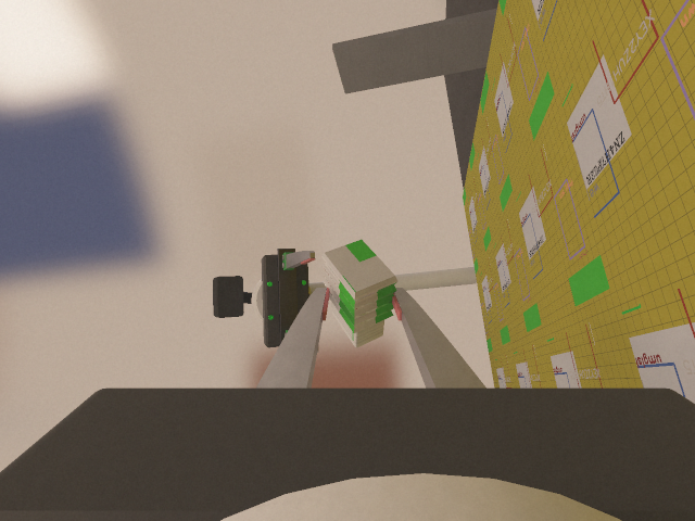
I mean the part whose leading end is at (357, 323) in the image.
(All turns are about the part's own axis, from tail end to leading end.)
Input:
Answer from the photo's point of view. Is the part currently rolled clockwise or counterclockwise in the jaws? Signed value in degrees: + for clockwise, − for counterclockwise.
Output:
-29
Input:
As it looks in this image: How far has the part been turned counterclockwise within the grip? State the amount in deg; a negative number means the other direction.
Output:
+29
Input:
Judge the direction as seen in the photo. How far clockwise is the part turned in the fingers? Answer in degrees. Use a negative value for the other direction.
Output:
-29
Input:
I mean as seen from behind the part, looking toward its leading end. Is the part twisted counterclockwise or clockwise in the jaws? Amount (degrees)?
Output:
Counterclockwise, 29 degrees
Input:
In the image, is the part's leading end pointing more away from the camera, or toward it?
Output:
Away
